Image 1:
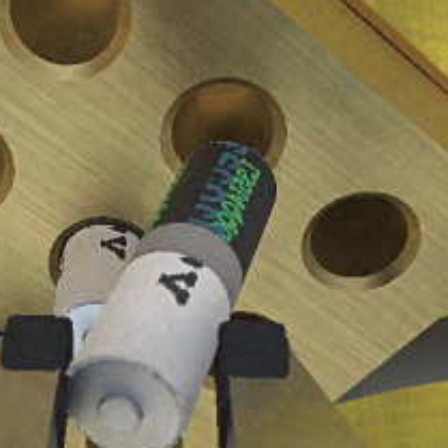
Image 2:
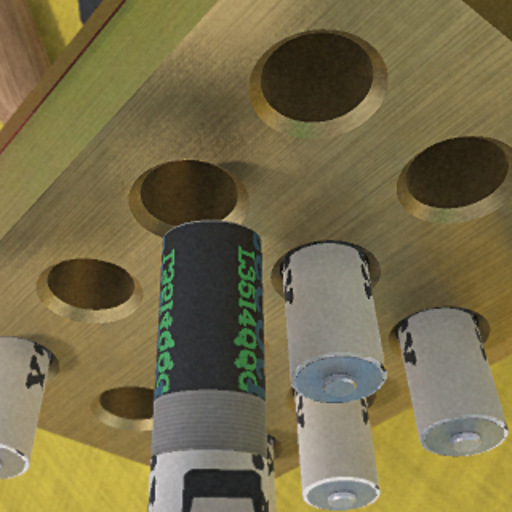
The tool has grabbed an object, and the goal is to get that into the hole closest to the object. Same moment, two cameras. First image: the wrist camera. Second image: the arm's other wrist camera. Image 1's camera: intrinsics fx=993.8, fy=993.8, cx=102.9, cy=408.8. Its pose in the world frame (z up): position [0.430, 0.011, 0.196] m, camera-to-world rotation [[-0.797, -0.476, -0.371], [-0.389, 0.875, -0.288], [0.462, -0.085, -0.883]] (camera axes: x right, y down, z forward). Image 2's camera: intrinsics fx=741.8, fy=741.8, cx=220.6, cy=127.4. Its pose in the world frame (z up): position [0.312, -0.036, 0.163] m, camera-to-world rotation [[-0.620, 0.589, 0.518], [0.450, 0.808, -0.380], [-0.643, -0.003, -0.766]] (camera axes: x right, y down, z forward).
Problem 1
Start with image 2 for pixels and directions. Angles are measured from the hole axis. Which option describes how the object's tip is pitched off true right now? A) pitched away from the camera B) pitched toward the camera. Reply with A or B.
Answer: B
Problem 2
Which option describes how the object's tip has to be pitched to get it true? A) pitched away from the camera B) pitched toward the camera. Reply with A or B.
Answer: A
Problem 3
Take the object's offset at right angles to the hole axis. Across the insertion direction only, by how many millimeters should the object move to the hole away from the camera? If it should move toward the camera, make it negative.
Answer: +1 mm
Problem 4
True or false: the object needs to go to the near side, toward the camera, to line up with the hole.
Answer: False
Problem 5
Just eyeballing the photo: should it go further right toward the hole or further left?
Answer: It should go further left.
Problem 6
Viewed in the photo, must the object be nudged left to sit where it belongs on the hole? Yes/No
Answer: Yes
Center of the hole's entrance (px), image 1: [223, 138]
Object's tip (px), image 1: [227, 186]
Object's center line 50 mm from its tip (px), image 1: [121, 408]
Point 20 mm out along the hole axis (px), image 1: [228, 208]
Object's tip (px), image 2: [212, 240]
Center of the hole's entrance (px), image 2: [188, 203]
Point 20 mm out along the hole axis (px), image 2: [183, 314]
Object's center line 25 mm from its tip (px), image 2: [209, 422]
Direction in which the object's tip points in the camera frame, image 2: [0.01, -0.84, 0.55]
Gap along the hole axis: 0.008 m
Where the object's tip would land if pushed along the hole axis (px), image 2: [212, 200]
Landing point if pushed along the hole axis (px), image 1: [225, 160]
